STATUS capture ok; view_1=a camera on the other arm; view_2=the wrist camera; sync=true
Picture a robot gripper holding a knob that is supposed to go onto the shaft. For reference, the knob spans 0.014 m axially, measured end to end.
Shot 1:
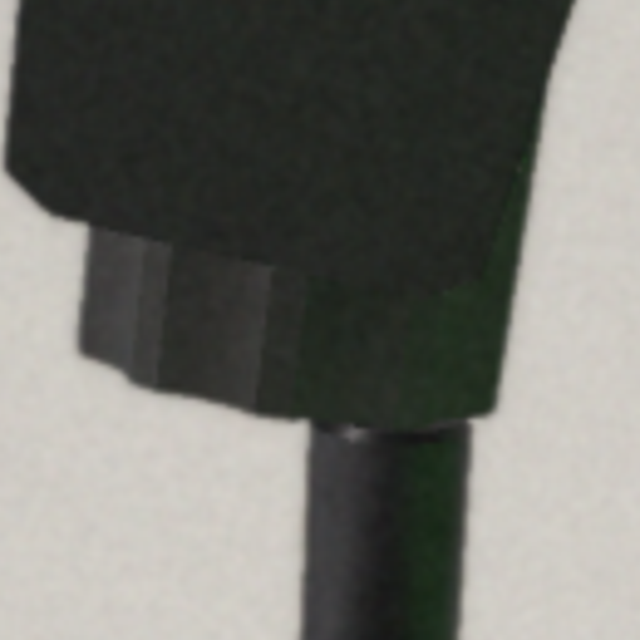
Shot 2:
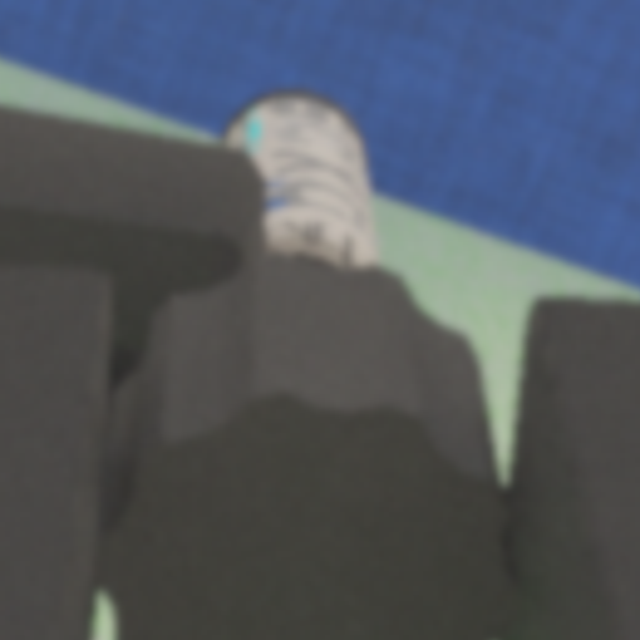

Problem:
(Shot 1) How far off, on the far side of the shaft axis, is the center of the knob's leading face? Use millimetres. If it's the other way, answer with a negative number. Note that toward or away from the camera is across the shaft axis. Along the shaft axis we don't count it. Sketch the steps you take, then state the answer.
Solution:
Shot 1: leading end at (290, 369), shaft at (391, 413)
Shot 2: leading end at (302, 428), shaft at (310, 500)
Let g be the gap along the axis, d the offset away from shot 1's camera, and s the offset to the right in shot 1
s ≈ -3.9 mm
In shot 1 it looks 1.4 mm out along the axis: 0.97 g + 0.24 d = 1.4
In shot 2 it looks -0.1 mm across the axis (right is positive): 0.99 d - 0.14 s = -0.1
Solving: g = 1.6 mm, d = -0.7 mm
Answer: -0.7
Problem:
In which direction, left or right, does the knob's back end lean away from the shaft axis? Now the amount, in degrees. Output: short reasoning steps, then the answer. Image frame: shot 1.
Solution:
Leading end at (290, 369)
10 mm back along its center line: (325, 103)
If it were straight, that would be at (300, 101)
The difference has a component of 25.2 px right
At about 27.35 px/mm, that's 25.2 / 27.35 = 0.9 mm
Its back end leans asin(0.9 / 10) = 5° that way, so its leading end points left
Answer: right, 5°
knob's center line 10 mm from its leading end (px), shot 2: (305, 539)
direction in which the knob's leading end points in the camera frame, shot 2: [-0.02, -0.36, 0.93]
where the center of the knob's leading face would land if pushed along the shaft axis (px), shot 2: (301, 414)
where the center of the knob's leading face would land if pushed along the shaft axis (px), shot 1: (288, 412)
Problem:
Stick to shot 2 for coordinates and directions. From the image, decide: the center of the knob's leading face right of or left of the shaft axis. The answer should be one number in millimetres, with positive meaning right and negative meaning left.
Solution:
-0.2
